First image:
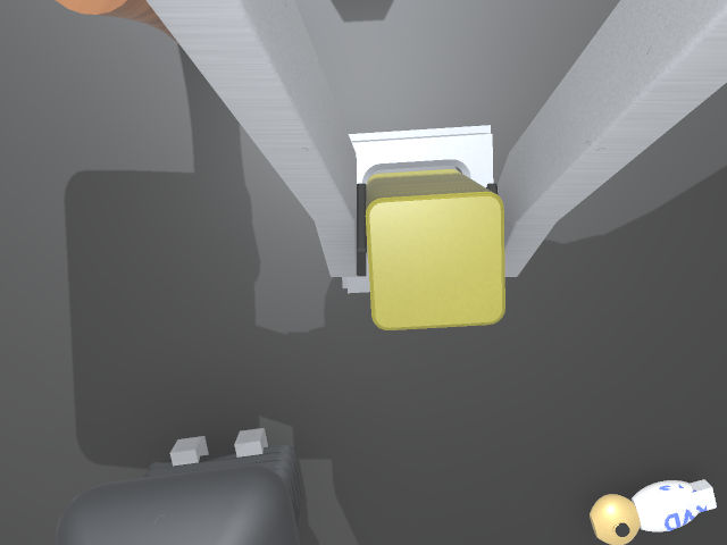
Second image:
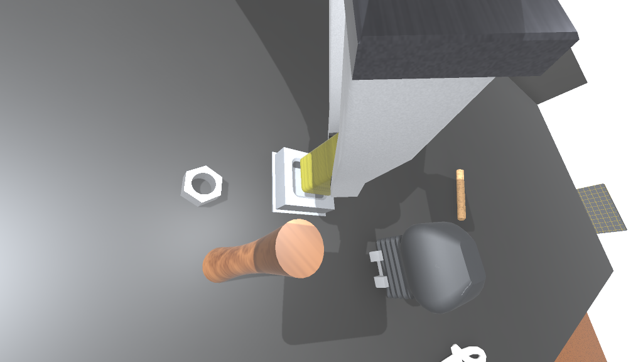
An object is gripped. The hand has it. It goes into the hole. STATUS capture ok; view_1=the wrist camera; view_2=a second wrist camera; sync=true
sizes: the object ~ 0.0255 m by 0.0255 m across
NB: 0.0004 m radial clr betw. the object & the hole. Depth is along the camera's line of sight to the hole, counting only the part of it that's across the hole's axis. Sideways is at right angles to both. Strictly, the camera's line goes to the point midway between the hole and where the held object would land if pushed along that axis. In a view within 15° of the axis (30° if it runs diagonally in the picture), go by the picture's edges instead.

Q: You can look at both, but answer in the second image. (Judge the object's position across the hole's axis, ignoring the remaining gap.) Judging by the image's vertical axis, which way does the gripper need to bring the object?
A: Up
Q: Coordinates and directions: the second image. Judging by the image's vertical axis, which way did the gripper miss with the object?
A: Down
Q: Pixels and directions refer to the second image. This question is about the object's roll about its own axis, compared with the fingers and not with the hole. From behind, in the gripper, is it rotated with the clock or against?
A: against
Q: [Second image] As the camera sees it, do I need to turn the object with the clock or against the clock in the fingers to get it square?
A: with
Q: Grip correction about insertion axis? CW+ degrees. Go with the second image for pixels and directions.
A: +4°
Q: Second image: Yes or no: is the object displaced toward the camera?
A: Yes
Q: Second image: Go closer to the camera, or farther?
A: Farther.
